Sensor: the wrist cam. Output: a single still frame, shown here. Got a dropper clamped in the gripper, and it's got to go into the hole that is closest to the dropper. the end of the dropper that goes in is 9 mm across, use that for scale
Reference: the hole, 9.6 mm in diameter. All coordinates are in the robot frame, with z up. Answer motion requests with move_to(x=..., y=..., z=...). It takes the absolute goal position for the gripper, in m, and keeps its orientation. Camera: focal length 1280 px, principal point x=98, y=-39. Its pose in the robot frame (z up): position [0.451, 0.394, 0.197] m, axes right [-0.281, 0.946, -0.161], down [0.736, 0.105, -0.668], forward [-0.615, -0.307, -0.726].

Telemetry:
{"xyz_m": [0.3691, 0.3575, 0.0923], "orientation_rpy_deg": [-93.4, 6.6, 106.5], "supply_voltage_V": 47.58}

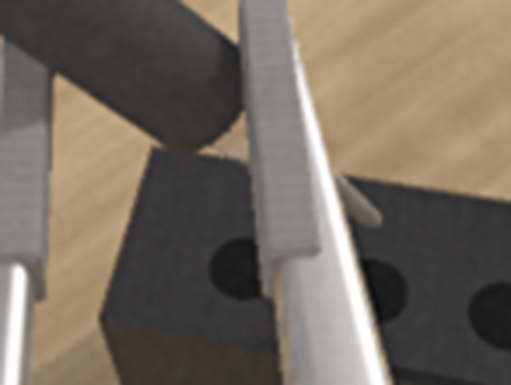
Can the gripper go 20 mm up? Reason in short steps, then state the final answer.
Now at [0.3691, 0.3575, 0.0923]
Move by [0.0000, 0.0000, 0.0200]
x: 0.3691 + 0.0000 = 0.3691
y: 0.3575 + 0.0000 = 0.3575
z: 0.0923 + 0.0200 = 0.1123
Final answer: move_to(x=0.3691, y=0.3575, z=0.1123)
